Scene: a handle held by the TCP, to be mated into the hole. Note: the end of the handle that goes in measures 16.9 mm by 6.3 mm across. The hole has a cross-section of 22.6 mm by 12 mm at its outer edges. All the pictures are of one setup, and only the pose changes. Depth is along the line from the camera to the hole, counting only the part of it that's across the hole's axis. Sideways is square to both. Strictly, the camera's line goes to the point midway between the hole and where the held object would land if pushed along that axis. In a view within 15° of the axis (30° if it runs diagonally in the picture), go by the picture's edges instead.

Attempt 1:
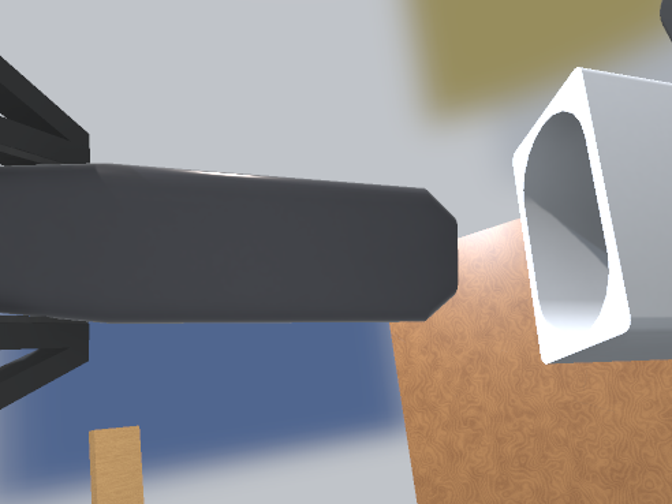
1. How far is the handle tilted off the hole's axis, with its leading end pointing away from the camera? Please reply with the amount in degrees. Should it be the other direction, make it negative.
0

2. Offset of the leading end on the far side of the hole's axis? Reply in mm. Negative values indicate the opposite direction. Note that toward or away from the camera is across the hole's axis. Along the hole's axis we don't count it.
18

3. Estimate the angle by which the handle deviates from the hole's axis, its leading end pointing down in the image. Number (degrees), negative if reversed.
0

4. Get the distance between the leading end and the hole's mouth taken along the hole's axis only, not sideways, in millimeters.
5

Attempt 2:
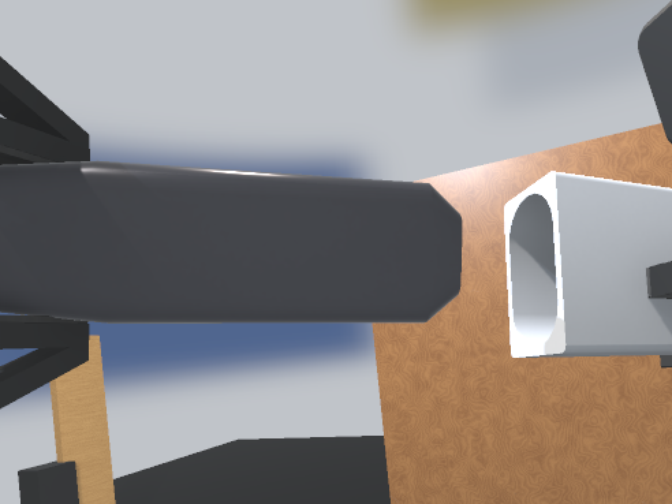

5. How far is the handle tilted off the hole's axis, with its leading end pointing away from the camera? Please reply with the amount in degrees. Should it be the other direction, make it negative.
-7

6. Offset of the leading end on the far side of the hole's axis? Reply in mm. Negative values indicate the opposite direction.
-6

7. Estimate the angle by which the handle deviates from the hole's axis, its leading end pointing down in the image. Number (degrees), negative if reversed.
-2

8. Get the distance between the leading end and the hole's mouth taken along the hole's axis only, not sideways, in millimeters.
14

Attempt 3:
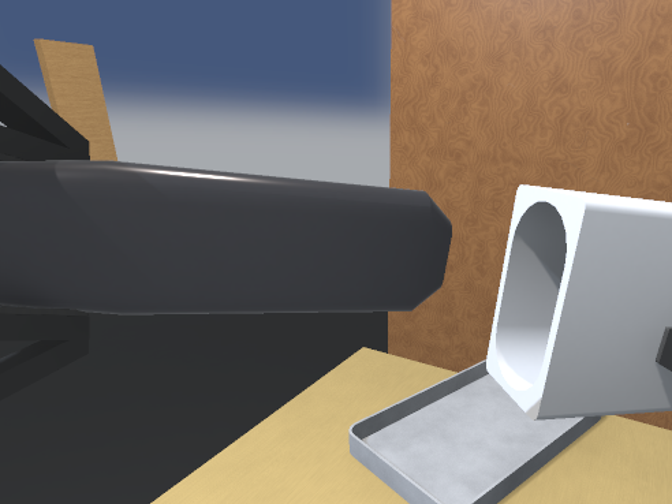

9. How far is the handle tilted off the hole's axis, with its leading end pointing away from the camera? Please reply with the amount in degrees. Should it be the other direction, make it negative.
4

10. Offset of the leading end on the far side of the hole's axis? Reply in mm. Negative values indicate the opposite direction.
14

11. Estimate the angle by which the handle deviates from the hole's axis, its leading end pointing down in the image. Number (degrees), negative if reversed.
-1

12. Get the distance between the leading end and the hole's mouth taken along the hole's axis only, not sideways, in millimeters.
6

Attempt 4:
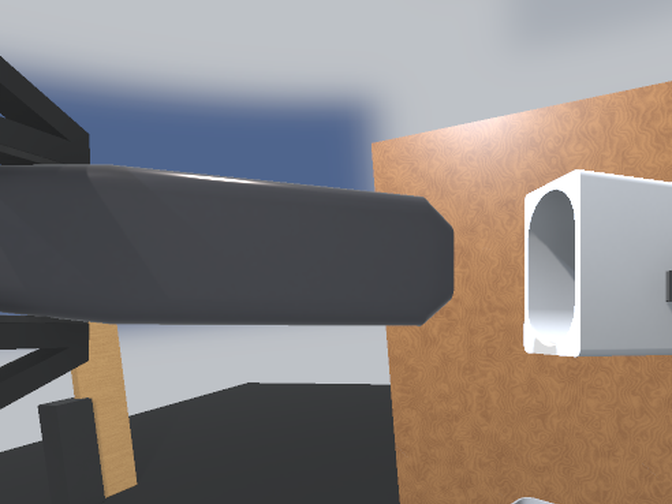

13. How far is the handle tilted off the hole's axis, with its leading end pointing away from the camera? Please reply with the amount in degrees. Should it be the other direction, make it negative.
0

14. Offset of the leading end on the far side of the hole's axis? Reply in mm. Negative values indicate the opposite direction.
0

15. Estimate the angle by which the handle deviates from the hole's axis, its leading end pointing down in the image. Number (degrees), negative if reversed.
0

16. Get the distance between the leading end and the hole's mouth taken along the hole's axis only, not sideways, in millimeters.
16

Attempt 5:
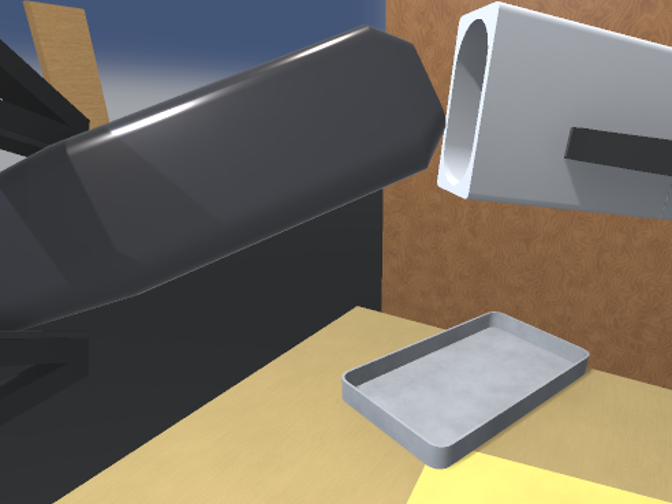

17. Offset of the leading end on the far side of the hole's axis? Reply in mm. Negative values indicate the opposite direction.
-15

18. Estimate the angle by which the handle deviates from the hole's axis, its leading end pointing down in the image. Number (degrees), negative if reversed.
-28

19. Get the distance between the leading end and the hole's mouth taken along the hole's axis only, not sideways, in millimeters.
10

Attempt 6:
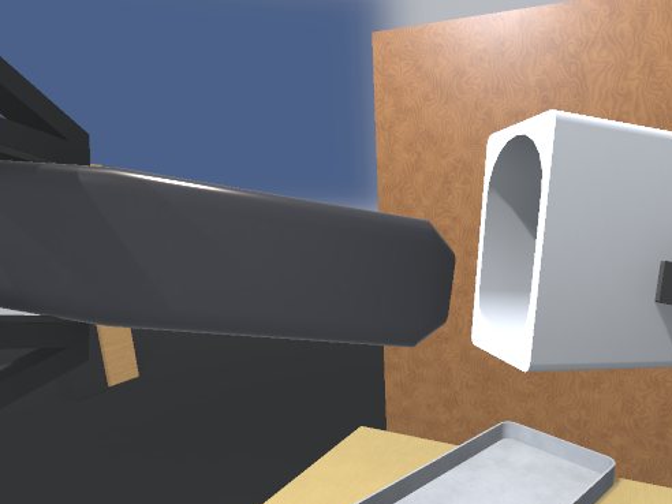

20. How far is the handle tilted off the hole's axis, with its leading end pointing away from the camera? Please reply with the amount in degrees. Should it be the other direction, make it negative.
0

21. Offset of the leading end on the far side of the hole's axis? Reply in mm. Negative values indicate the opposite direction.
14

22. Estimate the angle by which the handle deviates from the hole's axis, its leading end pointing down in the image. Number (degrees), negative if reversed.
4

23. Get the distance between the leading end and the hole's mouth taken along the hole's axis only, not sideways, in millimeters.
1

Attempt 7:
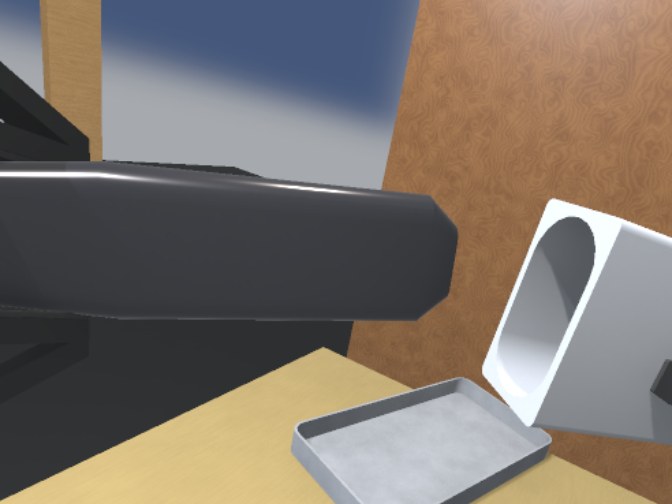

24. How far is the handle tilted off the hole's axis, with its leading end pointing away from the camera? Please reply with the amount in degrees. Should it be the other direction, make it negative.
-2

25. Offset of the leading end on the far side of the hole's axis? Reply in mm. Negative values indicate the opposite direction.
12

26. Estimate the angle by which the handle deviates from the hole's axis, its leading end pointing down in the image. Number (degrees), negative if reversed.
-11

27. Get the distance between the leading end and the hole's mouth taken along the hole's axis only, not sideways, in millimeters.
8

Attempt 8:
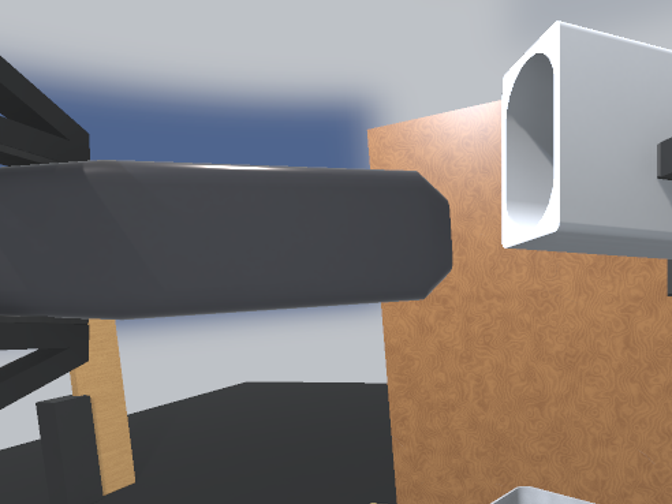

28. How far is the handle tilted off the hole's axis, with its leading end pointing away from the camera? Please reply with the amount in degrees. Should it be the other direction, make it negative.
3

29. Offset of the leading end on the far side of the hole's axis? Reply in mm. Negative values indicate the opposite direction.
2

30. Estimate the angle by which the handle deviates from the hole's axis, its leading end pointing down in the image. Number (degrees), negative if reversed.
-4

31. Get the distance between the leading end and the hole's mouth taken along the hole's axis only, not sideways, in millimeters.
9
